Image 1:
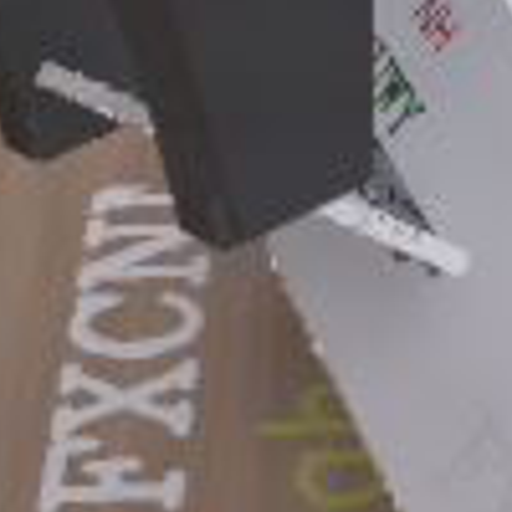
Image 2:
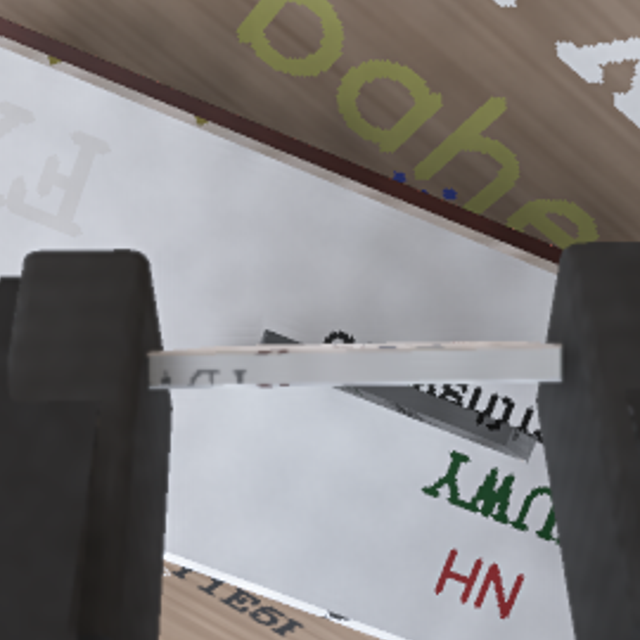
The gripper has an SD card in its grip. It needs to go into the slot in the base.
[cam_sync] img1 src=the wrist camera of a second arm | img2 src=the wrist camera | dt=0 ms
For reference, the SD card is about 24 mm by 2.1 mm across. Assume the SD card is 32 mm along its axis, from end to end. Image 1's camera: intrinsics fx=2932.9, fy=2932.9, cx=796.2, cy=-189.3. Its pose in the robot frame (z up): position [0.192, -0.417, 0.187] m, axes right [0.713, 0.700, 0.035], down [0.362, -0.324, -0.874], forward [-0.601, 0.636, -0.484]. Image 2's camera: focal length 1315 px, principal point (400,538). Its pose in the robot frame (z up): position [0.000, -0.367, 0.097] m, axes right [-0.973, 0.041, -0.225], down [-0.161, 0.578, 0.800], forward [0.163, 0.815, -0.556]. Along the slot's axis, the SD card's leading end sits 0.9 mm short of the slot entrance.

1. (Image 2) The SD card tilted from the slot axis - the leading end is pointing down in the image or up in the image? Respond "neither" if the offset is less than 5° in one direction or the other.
neither
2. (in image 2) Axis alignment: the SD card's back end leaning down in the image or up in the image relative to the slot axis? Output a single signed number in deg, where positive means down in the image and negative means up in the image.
-1
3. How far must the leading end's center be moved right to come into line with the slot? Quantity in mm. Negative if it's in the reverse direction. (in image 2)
2.6
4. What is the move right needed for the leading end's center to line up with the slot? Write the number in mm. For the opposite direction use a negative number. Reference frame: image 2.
2.6
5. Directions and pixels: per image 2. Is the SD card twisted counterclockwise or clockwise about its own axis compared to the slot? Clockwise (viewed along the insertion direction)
Counterclockwise
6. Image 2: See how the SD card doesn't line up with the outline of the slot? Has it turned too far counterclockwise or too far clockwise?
counterclockwise
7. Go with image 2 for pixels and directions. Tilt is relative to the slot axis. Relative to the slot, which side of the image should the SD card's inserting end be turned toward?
Left
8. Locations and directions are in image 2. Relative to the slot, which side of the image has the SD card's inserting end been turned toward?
Right
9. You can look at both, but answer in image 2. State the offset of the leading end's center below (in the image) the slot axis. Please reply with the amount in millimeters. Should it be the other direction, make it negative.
-3.4
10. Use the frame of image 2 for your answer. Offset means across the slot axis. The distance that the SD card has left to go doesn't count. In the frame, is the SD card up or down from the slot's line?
It's up from the line in the frame.
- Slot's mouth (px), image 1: (396,193)
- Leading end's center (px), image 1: (386,230)
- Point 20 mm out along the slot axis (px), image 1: (227,106)
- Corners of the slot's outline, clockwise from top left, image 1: (362,111), (450,260), (432,281), (345,131)
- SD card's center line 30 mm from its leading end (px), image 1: (129,110)
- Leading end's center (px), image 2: (367,356)
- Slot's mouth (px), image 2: (398,397)
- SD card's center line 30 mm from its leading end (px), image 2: (355,366)
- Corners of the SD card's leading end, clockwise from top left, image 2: (220,346), (514,340), (514,366), (221,372)
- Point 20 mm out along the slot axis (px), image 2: (417,418)
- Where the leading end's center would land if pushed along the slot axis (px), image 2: (367,355)
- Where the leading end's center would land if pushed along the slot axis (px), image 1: (394,234)
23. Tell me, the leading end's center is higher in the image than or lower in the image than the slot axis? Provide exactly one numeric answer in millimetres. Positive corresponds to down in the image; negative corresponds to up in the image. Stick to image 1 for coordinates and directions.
3.3
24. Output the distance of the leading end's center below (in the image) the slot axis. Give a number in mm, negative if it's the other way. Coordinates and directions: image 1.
3.3
